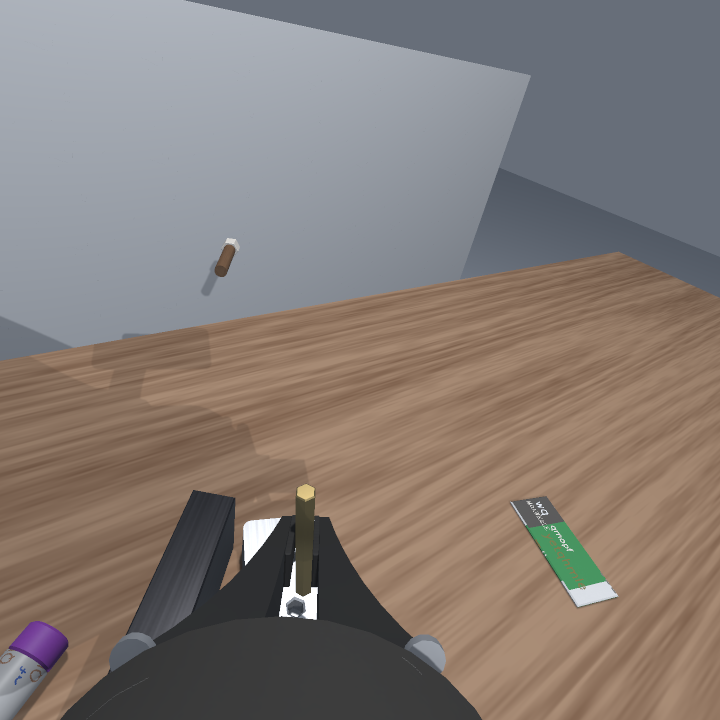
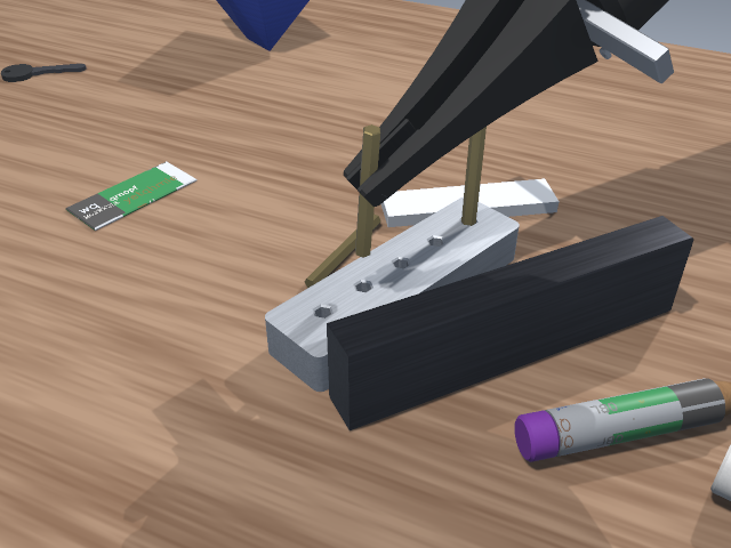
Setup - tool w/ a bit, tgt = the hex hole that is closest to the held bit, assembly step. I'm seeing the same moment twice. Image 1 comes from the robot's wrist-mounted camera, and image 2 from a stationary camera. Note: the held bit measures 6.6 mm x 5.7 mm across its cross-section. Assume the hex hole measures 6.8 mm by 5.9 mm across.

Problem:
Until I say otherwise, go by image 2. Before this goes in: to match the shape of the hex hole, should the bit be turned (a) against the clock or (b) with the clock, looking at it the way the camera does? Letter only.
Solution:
a
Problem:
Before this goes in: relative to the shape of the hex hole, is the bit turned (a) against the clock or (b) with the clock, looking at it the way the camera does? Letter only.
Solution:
b
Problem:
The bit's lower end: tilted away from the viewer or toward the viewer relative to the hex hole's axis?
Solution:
Away
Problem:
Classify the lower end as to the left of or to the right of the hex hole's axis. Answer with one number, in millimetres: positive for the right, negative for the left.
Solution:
-0.2
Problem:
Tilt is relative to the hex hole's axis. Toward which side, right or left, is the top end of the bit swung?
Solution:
right
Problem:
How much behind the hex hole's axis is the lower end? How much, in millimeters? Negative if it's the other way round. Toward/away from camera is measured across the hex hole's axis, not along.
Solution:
1.3
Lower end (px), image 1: (303, 588)
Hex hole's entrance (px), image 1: (295, 607)
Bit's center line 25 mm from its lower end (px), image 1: (304, 551)
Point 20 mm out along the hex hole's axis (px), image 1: (301, 581)
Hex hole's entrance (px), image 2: (363, 286)
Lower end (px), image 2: (362, 252)
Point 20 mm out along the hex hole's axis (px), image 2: (363, 246)
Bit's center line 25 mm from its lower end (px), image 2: (366, 202)
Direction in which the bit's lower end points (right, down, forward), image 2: [-0.06, 0.72, 0.69]
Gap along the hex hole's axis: 15.7 mm
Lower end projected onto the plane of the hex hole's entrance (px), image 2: (362, 283)
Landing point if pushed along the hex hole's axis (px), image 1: (298, 608)
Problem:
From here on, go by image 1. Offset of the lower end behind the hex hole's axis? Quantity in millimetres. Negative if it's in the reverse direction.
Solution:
-0.3
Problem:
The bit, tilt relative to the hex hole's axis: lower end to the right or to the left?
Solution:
Right
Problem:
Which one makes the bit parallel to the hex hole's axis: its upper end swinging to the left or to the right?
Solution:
Right
